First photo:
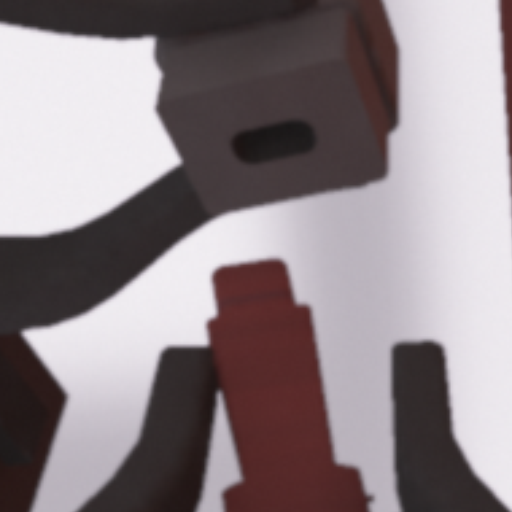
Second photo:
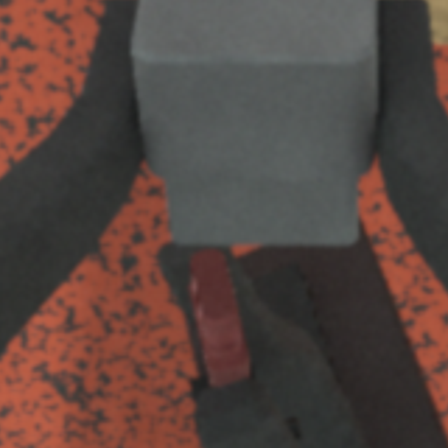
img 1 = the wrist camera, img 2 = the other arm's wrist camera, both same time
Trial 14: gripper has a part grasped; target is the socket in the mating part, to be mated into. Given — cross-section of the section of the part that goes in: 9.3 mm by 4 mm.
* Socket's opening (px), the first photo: [273, 142]
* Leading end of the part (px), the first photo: [249, 273]
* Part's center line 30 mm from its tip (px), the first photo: [287, 463]
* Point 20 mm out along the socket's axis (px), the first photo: [262, 257]
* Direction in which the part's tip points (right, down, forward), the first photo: [-0.20, -0.70, 0.68]
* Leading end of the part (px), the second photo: [212, 283]
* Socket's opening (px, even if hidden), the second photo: [269, 160]
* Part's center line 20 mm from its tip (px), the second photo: [224, 361]
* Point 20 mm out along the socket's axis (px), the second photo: [274, 283]
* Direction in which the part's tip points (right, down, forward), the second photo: [0.00, -0.63, -0.78]
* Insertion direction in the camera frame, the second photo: [0.00, -0.78, -0.62]
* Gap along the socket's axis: 14.8 mm
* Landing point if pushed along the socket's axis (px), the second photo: [204, 190]
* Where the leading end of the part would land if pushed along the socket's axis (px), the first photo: [257, 189]
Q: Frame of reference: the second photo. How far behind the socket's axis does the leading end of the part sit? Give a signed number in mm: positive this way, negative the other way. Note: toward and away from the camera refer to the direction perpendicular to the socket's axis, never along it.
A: -3.8
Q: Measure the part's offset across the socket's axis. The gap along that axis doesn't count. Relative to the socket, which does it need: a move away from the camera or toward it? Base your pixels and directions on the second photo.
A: away
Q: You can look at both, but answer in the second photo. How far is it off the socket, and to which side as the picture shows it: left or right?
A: 7.0 mm to the left
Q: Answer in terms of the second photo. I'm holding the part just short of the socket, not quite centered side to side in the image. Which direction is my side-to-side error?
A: Leftward.
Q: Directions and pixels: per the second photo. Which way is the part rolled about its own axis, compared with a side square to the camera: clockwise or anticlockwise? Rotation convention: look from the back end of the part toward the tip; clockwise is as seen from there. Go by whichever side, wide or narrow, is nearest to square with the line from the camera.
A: Clockwise
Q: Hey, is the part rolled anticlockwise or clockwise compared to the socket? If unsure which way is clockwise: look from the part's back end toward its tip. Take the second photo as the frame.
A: Clockwise
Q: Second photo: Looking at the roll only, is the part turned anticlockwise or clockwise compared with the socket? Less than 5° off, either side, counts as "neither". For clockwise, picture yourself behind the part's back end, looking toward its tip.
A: Clockwise
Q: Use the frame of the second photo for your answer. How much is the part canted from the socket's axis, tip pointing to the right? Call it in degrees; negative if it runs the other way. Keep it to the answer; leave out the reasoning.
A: -1
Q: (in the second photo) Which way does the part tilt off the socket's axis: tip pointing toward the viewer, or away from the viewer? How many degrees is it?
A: Toward, 12°
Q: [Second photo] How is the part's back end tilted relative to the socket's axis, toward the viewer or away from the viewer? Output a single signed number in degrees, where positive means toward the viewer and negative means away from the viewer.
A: -12
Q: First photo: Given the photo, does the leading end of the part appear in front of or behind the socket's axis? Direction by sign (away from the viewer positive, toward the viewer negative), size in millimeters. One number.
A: 7.9
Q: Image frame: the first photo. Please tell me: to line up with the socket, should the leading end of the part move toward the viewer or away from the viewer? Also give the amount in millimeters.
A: Toward, 7.9 mm
